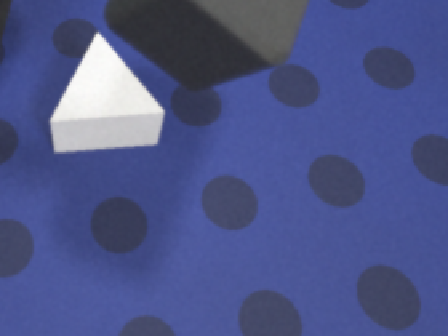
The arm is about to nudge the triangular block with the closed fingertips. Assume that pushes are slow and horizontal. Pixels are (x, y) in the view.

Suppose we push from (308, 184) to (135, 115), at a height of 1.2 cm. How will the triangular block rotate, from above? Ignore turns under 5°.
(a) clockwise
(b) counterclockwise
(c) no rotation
c

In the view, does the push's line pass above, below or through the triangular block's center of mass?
Through it

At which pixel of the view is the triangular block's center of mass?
(103, 104)

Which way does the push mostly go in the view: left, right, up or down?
left
